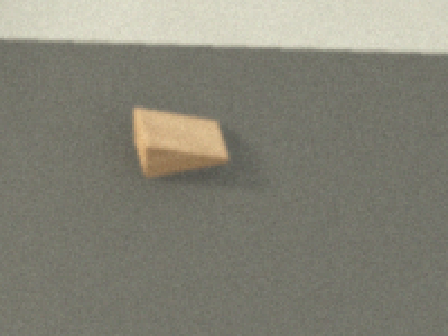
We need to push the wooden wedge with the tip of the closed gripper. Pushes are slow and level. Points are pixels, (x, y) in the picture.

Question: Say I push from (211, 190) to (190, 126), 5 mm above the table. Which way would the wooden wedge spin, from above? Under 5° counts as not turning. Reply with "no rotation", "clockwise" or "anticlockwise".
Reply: anticlockwise
